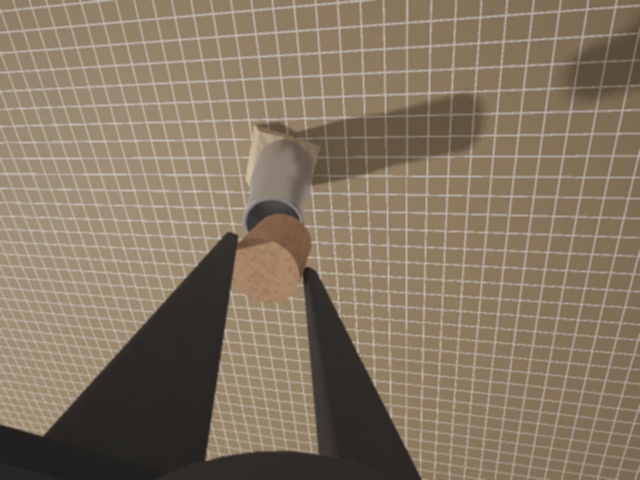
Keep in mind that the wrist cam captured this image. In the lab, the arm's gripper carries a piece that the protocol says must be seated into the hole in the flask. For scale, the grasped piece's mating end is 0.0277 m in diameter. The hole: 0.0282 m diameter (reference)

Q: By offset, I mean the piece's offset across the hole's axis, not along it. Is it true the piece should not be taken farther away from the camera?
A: No
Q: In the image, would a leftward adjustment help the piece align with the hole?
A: Yes
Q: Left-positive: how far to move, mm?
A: 6.1 mm
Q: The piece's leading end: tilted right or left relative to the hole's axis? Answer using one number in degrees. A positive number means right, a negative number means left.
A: 13
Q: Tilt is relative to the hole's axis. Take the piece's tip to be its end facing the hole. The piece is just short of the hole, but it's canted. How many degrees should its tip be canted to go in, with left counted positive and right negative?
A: +13°
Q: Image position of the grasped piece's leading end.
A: [283, 240]
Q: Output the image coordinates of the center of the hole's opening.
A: [273, 224]
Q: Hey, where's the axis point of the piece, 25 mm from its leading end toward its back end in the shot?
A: [264, 269]
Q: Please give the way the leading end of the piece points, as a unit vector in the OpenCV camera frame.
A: [0.23, -0.45, 0.86]
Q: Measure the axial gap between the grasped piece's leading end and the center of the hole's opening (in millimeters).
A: 35.2 mm
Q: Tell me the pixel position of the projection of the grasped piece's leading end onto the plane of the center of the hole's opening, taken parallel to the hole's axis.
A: [288, 203]
